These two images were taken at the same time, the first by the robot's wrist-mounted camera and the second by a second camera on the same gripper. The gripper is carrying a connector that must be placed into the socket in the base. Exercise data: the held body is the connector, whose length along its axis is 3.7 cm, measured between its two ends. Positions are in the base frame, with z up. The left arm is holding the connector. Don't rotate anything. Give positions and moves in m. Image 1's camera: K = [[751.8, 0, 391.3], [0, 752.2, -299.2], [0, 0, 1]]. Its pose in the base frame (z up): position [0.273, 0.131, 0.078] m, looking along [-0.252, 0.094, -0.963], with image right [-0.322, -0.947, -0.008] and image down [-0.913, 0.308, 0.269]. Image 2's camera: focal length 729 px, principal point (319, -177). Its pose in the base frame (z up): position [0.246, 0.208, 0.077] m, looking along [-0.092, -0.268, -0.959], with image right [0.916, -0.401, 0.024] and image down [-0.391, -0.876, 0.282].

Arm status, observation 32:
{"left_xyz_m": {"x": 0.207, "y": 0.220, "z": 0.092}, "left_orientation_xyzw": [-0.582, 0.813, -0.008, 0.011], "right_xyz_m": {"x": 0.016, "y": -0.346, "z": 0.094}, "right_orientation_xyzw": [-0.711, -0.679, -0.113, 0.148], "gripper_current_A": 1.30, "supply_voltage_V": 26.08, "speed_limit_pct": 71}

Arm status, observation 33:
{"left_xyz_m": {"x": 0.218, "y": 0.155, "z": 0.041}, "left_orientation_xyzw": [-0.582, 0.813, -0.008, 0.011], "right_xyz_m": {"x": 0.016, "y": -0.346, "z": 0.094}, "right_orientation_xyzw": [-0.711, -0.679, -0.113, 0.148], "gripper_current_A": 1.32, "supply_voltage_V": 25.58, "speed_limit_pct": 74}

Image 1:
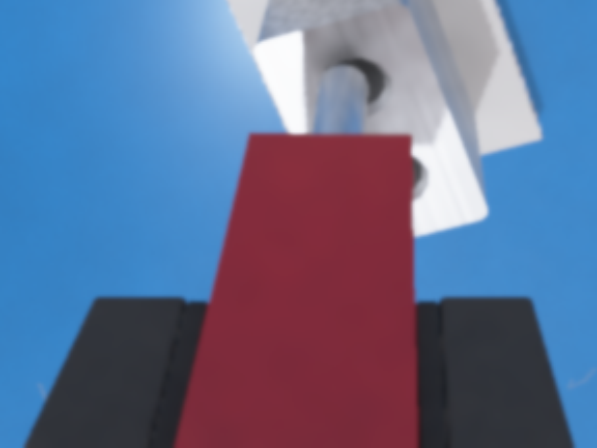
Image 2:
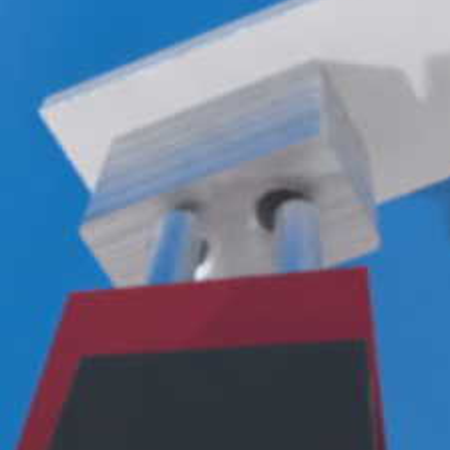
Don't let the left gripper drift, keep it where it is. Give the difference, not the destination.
{"x": 0.000, "y": 0.000, "z": 0.000}
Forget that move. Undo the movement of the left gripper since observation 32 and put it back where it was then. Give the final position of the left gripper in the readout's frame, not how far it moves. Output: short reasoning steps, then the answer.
Now at {"x": 0.218, "y": 0.155, "z": 0.041}
Move by {"x": -0.011, "y": 0.065, "z": 0.051}
x: 0.218 - 0.011 = 0.207
y: 0.155 + 0.065 = 0.220
z: 0.041 + 0.051 = 0.092
Answer: {"x": 0.207, "y": 0.220, "z": 0.092}
